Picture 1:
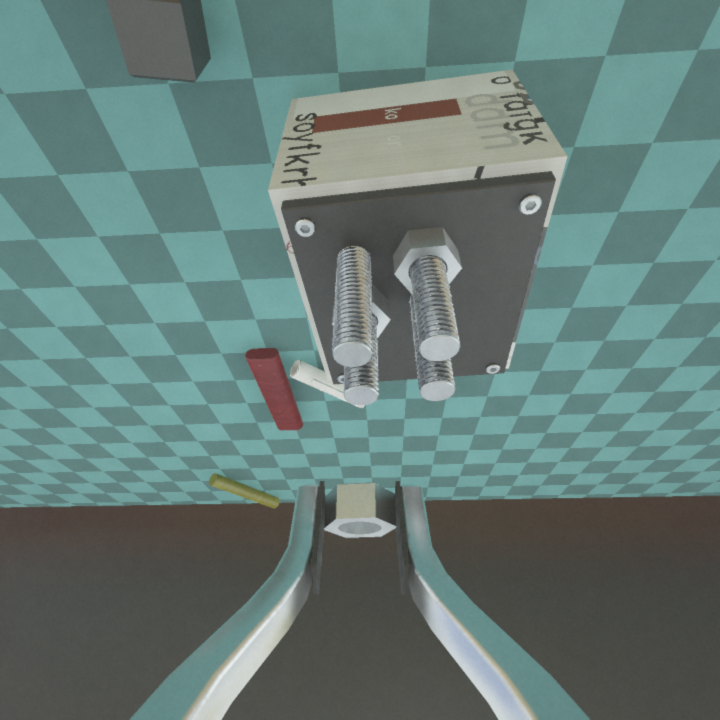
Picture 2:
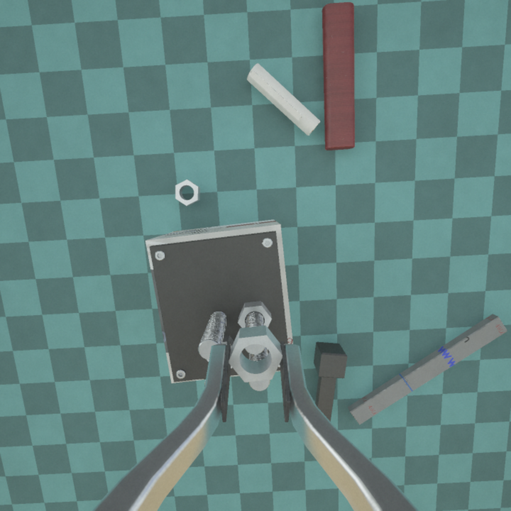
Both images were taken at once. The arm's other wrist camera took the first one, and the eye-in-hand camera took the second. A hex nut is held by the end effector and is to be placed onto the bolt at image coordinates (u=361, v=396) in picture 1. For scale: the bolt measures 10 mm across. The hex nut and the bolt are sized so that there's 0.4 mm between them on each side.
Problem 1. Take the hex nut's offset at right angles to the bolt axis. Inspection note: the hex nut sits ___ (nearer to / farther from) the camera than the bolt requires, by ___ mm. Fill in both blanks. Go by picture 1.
Farther from, 10.8 mm
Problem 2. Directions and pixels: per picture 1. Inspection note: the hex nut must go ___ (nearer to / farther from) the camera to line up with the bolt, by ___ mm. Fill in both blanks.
Nearer to, 10.8 mm
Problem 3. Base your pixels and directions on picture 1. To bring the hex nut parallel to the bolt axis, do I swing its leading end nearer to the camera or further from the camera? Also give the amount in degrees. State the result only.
0°
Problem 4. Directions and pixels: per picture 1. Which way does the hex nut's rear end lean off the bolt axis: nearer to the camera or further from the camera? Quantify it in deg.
0°
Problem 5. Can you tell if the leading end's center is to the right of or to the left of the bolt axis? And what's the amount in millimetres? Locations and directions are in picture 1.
left, 0.3 mm
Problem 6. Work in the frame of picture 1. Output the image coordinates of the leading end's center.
(359, 494)
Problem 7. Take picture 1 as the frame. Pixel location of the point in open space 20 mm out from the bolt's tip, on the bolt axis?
(361, 465)
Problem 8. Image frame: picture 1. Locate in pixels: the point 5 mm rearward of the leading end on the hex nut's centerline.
(359, 513)
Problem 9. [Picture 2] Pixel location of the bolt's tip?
(254, 344)
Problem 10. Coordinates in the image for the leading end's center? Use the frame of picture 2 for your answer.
(255, 347)
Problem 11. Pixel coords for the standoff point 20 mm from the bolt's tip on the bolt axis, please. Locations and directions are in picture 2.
(254, 369)
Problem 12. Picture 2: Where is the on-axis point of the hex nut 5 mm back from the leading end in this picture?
(255, 353)
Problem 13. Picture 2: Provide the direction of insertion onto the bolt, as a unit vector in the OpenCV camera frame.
[0.00, -0.17, 0.99]
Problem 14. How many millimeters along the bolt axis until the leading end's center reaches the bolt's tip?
23.1 mm
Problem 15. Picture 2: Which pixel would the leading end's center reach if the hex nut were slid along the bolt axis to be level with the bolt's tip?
(255, 322)
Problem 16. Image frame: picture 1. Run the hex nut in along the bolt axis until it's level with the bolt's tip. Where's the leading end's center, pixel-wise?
(360, 416)
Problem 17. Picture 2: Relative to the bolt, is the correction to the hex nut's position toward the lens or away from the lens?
Away from the lens
